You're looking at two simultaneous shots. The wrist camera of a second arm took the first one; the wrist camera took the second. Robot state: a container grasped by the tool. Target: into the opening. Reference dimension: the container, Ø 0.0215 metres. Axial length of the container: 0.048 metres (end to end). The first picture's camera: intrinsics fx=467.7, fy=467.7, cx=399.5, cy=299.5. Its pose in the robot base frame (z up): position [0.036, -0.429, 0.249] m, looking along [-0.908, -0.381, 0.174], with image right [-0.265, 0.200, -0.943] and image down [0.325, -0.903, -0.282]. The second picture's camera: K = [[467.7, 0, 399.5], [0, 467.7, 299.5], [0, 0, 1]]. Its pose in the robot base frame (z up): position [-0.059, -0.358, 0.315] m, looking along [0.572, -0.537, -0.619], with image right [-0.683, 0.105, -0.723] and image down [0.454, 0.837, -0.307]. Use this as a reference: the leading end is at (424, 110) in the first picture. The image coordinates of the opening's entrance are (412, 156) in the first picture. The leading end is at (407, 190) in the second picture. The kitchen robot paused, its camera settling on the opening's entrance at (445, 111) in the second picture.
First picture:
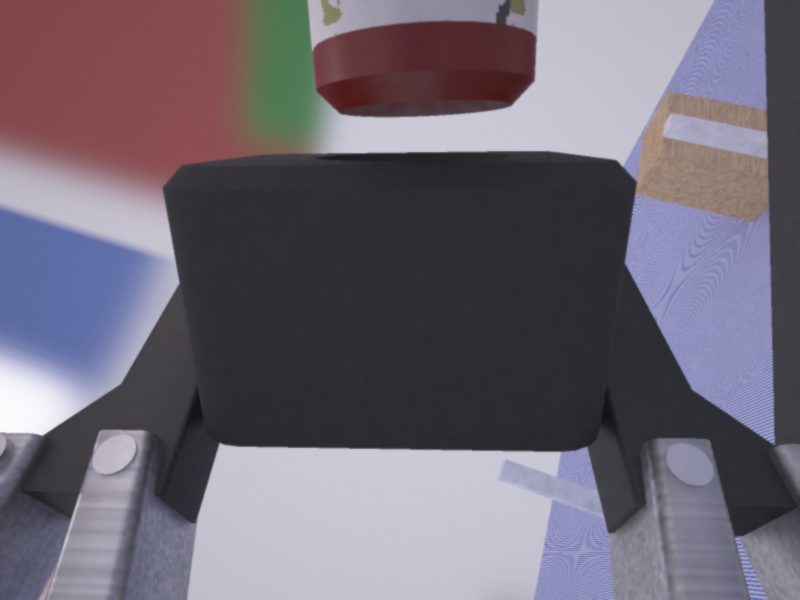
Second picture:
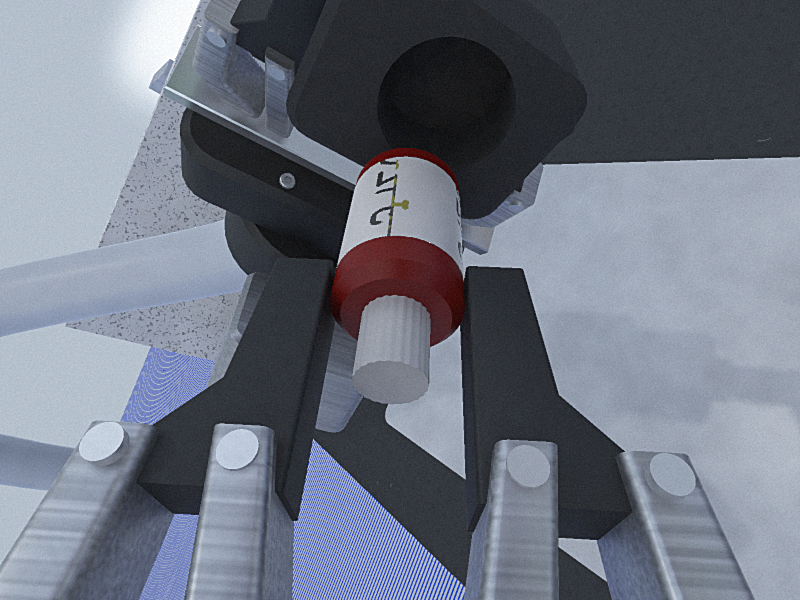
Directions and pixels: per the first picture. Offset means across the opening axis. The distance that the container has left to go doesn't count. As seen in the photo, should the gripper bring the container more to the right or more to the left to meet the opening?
It should bring it more to the left.
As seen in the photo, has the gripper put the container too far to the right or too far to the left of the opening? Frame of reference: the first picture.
It has put it too far to the right.
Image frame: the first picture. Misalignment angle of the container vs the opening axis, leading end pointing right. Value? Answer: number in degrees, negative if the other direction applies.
1
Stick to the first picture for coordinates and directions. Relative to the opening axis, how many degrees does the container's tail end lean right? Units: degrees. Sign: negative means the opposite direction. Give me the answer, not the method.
-1
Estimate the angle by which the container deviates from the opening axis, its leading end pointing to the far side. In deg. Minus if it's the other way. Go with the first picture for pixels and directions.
-2
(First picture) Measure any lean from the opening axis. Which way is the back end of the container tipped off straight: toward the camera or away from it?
The back end is tipped away from the camera.
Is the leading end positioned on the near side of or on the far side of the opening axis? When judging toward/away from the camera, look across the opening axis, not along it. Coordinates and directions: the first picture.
Near side
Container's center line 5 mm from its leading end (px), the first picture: (423, 55)
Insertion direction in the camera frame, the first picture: [0.01, 0.94, 0.33]
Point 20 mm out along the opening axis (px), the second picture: (446, 169)
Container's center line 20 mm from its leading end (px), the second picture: (402, 252)
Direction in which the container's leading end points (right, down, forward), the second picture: [0.06, -0.72, 0.69]
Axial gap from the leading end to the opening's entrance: 5.1 mm
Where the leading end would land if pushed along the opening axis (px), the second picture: (408, 176)
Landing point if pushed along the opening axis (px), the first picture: (424, 162)
